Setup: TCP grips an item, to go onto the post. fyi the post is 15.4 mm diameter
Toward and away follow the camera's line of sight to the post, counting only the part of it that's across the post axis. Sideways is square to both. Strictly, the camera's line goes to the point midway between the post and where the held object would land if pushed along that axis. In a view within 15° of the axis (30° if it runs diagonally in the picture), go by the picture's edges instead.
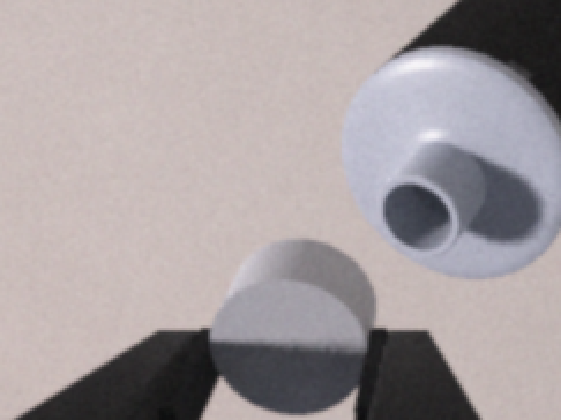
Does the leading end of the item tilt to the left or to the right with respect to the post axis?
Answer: Left

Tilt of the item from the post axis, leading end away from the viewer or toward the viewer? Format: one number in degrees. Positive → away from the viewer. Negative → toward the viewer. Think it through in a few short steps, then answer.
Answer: If it were straight, the item would be seen about 46° from end-on
It's seen about 29° from end-on
Its back end leans 46 - 29 = 17° toward the viewer, so its leading end points away from the viewer
So: 17

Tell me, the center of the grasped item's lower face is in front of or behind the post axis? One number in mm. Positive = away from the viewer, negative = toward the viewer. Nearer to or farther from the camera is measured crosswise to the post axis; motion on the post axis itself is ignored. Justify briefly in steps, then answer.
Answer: Leading end at (305, 304), post at (417, 217)
Gap along the axis ≈ 33.2 mm
Pushed straight on, it lands at (398, 196)
Its miss has a component of 3.6 px toward the viewer
Scale that way ≈ 4.77 px/mm
Offset = 3.6 / 4.77 = 0.8 mm
So: -0.8

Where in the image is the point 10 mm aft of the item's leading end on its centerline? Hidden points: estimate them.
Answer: (293, 338)

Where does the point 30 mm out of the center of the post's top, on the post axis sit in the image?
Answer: (337, 315)
